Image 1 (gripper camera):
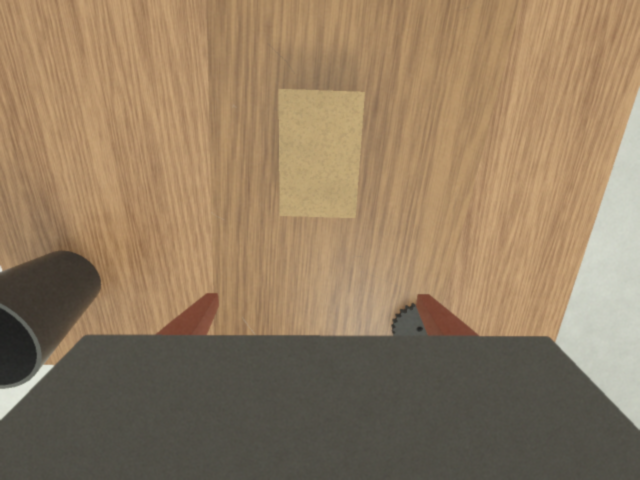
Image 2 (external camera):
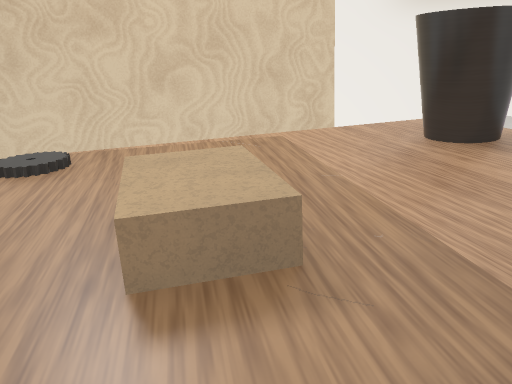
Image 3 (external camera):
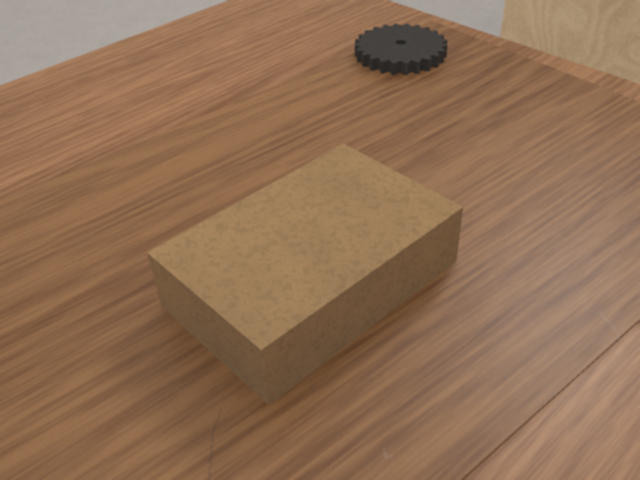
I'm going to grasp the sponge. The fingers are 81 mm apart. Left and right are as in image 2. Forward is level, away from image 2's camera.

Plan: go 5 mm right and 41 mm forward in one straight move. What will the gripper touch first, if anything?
Nothing
